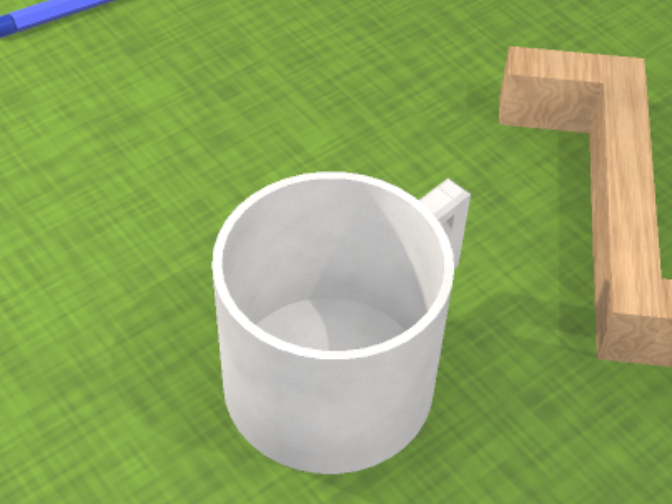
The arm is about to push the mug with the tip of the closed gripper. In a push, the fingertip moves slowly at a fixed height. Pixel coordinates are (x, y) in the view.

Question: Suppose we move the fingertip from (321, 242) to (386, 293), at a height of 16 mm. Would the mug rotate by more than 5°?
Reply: Yes.
